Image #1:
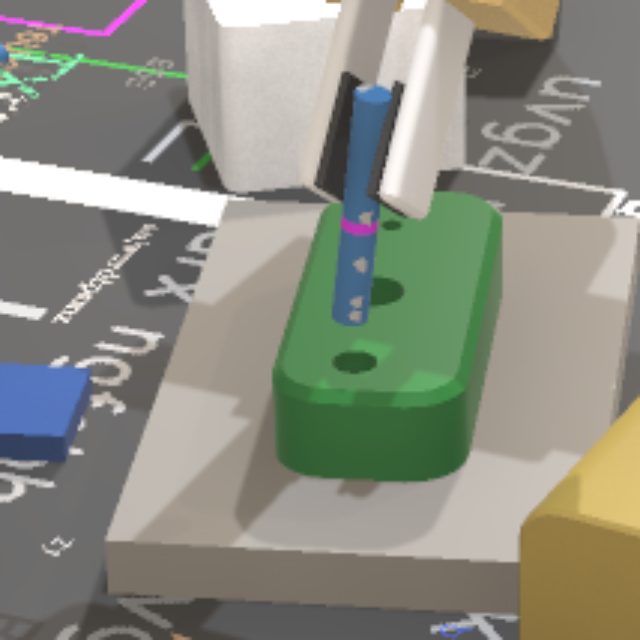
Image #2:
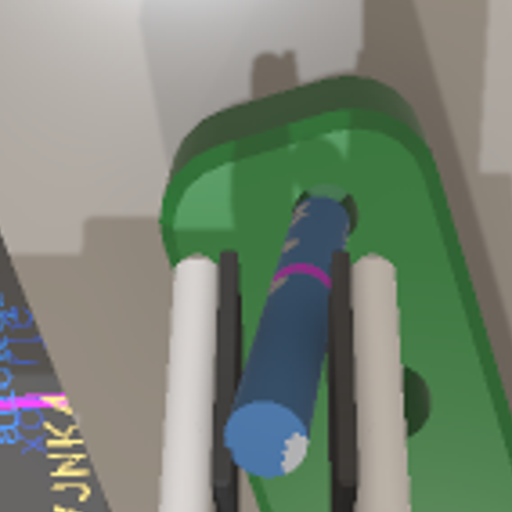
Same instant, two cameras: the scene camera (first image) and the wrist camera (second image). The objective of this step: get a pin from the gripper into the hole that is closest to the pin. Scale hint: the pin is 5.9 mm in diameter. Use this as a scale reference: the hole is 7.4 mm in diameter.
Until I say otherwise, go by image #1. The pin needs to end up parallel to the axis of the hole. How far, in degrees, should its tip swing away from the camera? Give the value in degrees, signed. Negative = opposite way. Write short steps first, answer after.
If it were straight, the pin would be seen about 61° from end-on
It's seen about 58° from end-on
Its tail end leans 61 - 58 = 3° nearer to the camera, so its tip points further from the camera
Final answer: -3

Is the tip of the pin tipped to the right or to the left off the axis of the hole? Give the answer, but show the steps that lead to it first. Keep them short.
Tip at [349, 316]
30 mm back along its center line: [367, 152]
If it were straight, that would be at [345, 146]
The difference has a component of 21.3 px to the right
At about 6.45 px/mm, that's 21.3 / 6.45 = 3.3 mm
Its tail end leans asin(3.3 / 30) = 6° that way, so its tip points to the left
Final answer: left

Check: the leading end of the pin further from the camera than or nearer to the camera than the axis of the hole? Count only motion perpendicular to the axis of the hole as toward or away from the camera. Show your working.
Image #1: tip at [349, 316], hole at [354, 362]
Image #2: tip at [320, 223], hole at [325, 215]
Let g be the gap along the axis, d the offset away from image #1's camera, and s the offset to the right in image #1
s ≈ -0.6 mm
In image #1 it looks 7.3 mm out along the axis: 0.87 g + 0.49 d = 7.3
In image #2 it looks 0.7 mm out along the axis: 0.37 g + 0.87 d + 0.33 s = 0.7
Solving: g = 10.3 mm, d = -3.3 mm
Final answer: nearer
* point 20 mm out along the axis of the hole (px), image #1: [352, 252]
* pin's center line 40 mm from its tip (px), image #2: [266, 436]
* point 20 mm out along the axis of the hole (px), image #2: [332, 294]
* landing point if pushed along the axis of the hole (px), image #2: [318, 188]
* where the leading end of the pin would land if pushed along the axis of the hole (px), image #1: [351, 372]

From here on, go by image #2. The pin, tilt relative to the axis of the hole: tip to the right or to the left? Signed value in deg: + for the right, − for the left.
7

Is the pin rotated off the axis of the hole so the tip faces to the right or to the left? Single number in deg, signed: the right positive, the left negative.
7
